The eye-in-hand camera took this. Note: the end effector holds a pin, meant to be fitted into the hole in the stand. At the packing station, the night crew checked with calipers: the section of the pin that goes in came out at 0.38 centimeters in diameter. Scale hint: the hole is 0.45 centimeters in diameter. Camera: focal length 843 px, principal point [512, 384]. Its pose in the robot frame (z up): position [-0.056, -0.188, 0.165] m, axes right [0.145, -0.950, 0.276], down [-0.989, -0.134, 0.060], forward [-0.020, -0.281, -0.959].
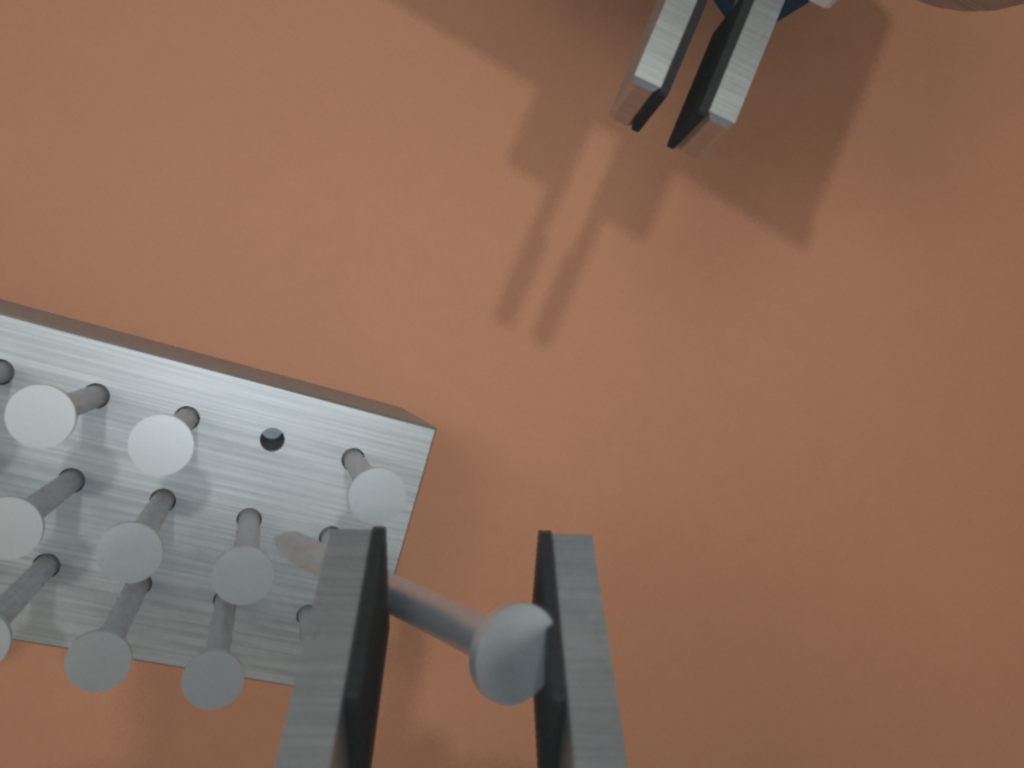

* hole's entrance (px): [272, 439]
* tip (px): [275, 537]
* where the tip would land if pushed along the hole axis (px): [273, 485]

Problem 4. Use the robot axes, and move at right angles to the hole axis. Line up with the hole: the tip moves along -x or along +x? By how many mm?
+x, 8.4 mm

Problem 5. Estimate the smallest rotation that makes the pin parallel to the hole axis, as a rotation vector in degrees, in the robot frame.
[-19, -5, 0]

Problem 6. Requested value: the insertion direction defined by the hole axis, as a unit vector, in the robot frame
[0.00, 0.00, -1.00]

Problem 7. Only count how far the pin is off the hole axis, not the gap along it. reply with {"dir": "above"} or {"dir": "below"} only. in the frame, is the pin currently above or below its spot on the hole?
{"dir": "below"}

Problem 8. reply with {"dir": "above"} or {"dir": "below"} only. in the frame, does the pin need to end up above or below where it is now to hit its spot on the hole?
{"dir": "above"}

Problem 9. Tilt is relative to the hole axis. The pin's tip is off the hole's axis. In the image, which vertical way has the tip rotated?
Down

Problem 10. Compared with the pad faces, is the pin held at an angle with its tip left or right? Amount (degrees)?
left, 33°

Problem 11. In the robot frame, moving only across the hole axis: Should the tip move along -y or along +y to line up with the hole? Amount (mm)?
+y, 1.4 mm
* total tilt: 20°
